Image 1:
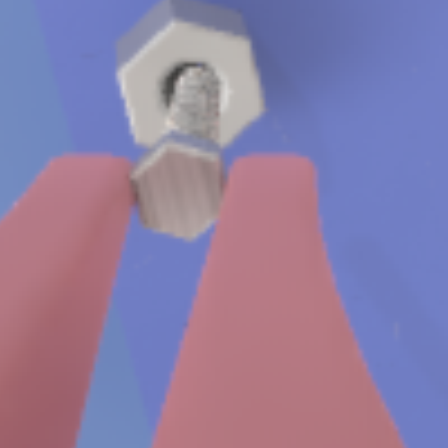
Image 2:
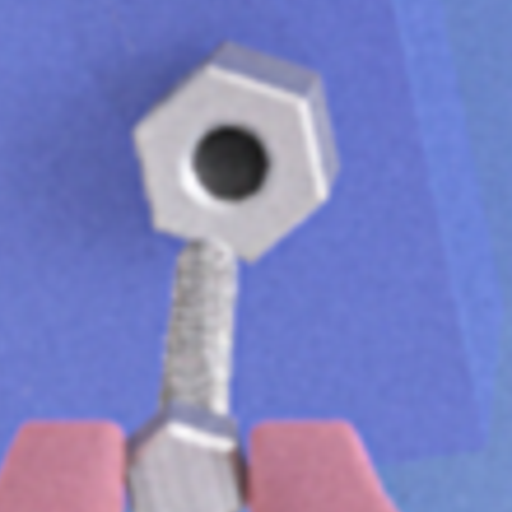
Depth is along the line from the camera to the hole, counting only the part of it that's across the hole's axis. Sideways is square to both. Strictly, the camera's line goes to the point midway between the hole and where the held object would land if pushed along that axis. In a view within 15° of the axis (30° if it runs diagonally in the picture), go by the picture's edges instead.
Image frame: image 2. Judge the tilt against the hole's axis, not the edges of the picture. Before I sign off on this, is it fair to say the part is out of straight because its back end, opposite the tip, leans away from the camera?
Yes
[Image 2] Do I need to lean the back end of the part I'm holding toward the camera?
Yes.
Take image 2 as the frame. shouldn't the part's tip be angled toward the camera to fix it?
no
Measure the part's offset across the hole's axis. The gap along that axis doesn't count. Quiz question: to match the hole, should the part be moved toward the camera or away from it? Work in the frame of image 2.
Toward it
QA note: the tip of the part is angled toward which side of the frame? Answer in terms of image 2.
Left
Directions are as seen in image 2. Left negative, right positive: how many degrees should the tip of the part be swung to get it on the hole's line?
8°
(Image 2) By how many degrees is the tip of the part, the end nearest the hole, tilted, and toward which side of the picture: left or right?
8° to the left
